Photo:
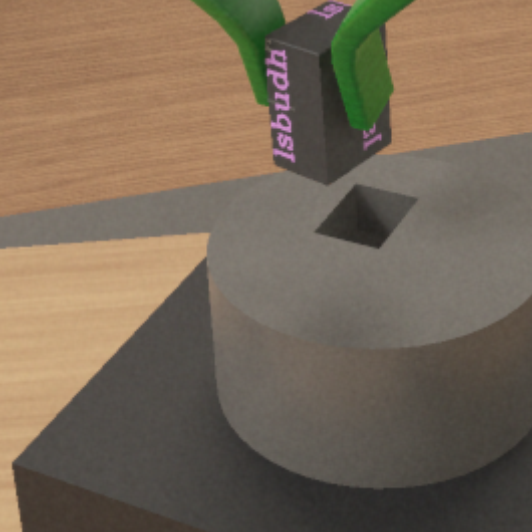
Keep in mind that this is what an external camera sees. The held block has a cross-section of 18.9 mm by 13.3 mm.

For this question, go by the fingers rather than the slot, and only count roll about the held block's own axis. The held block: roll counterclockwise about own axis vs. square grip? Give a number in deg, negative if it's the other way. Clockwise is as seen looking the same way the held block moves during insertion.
-11
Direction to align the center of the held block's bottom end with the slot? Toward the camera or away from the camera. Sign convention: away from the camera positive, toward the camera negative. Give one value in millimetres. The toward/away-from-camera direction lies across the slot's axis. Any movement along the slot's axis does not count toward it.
9.3
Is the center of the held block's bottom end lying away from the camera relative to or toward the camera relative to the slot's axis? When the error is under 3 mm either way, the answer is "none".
toward
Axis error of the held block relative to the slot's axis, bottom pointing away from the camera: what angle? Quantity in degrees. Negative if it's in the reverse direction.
-1
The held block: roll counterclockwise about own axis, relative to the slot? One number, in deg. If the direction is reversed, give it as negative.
-14
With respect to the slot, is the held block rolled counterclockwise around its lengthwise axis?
no
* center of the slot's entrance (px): (367, 215)
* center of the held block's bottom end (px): (333, 155)
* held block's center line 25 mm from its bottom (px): (325, 37)
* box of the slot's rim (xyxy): [313, 183, 419, 249]
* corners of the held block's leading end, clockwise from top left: (274, 165), (338, 125), (391, 144), (328, 187)
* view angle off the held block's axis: 60°
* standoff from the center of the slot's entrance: 19.8 mm
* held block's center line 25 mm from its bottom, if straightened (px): (328, 37)
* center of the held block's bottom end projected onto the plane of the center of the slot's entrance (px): (336, 242)
